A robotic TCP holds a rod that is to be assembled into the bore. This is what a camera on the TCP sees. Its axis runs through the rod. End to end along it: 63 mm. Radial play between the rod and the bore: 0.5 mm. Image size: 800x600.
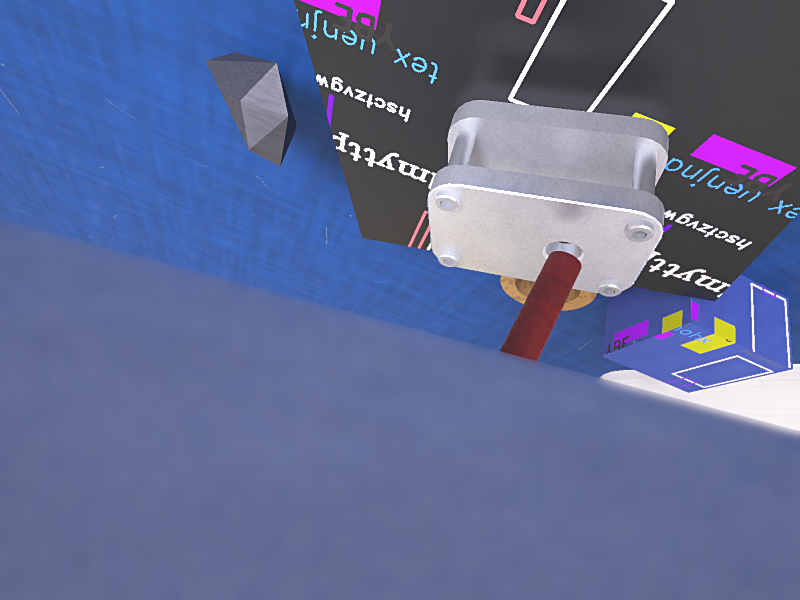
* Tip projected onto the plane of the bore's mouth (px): (569, 235)
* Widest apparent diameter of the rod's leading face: 35 px
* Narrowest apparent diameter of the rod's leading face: 19 px

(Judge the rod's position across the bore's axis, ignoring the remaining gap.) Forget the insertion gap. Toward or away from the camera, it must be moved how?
Away from the camera
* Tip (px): (564, 262)
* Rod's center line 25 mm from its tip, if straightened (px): (549, 357)
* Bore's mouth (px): (562, 253)
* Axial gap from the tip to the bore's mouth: 7.9 mm
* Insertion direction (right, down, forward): [0.27, -0.86, 0.43]
